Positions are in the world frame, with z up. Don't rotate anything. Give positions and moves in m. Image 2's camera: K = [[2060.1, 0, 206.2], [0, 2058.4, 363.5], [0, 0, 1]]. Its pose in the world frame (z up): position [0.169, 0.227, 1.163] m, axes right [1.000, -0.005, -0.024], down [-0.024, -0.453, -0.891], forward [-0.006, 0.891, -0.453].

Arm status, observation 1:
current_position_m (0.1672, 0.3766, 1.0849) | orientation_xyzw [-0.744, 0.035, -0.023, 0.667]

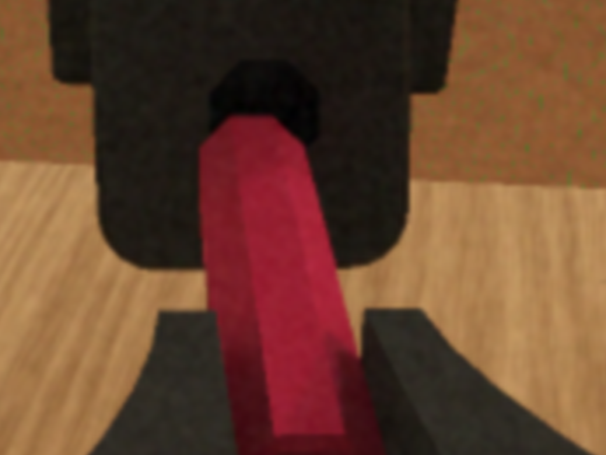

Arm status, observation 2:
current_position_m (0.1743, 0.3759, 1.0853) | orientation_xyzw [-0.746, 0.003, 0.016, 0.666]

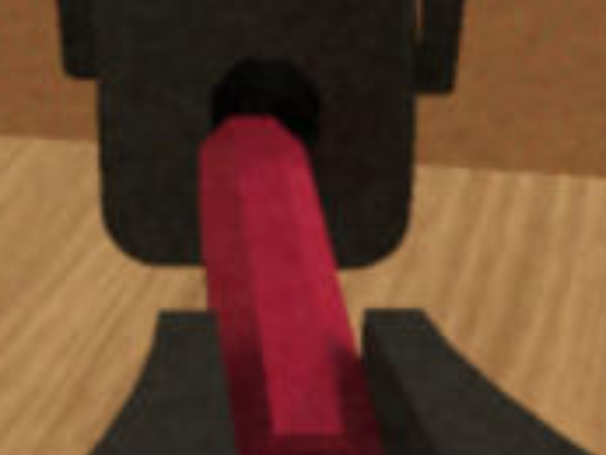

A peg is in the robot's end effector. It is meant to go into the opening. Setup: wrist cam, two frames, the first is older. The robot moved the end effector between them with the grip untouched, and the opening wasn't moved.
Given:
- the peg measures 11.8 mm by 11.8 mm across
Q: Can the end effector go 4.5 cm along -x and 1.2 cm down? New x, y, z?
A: (0.1293, 0.3759, 1.0733)
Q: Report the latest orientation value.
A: [-0.746, 0.003, 0.016, 0.666]
